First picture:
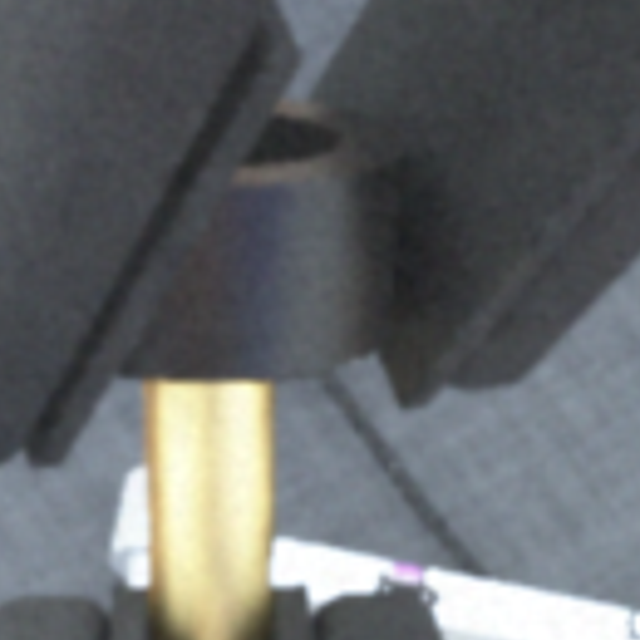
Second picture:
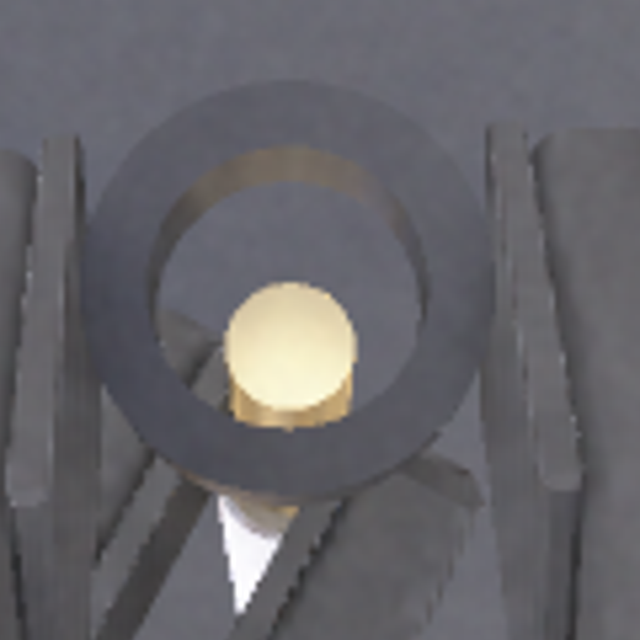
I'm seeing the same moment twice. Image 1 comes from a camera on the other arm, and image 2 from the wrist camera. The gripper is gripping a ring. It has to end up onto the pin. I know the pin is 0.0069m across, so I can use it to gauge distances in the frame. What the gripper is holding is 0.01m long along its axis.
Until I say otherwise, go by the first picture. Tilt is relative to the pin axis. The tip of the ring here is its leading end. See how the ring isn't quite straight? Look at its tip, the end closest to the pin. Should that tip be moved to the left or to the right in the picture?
Right
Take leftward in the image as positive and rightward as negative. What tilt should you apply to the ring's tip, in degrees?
-3°
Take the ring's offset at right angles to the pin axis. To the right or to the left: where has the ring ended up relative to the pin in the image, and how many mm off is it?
To the left, 0.8 mm
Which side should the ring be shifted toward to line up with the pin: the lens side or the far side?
the lens side
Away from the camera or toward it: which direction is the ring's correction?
Toward the camera.
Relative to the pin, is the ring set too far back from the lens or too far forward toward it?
Too far back from the lens, 1.3 mm.
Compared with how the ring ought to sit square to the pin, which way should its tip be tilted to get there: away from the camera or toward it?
Toward it
